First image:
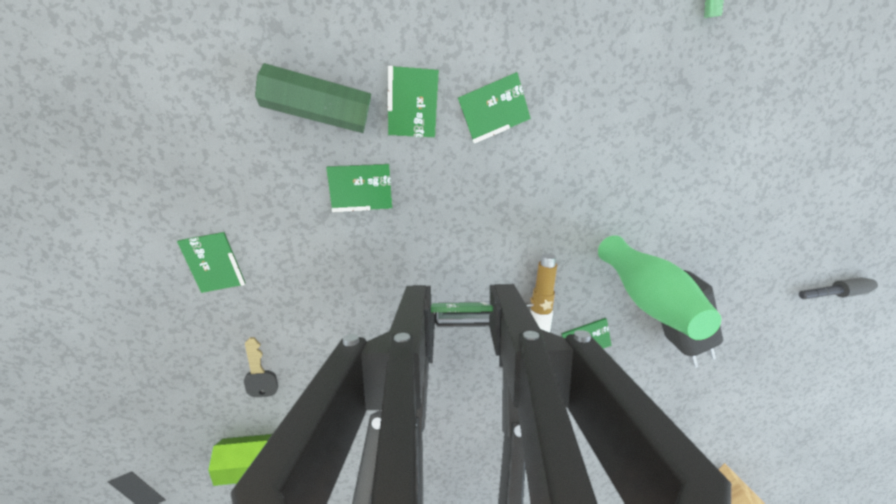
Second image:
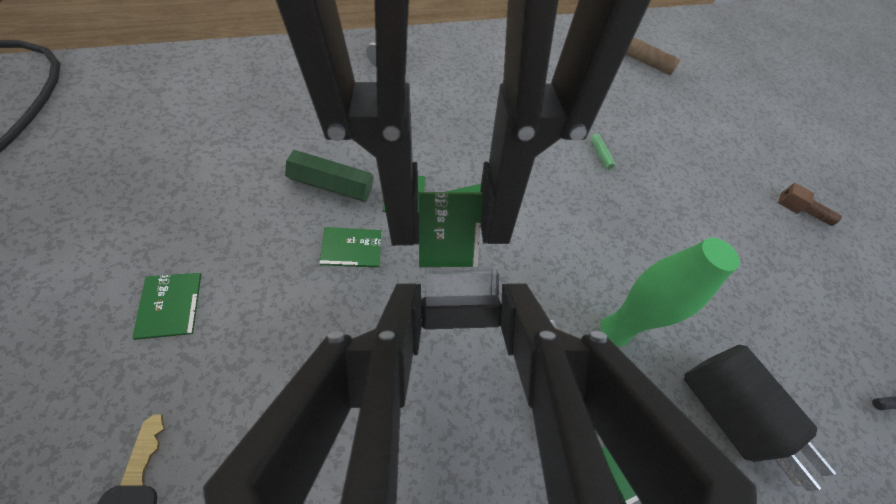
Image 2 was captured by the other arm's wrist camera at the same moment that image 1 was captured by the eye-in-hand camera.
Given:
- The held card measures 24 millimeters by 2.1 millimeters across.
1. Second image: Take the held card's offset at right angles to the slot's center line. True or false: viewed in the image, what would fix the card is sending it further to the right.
True
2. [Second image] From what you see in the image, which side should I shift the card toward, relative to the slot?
The right
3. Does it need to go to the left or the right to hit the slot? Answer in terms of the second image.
right
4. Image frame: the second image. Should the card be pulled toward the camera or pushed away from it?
pulled
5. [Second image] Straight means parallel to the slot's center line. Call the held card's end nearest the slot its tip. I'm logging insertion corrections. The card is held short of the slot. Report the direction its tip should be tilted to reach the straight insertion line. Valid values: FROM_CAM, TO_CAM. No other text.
TO_CAM
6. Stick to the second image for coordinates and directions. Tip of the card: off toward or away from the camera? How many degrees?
Away, 10°
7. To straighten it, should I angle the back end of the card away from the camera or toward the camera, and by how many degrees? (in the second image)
Away from the camera, 10 degrees
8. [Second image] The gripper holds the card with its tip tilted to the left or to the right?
The tip is tilted to the left.
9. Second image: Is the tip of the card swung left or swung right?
It's swung left.
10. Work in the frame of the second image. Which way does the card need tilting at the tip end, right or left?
Right
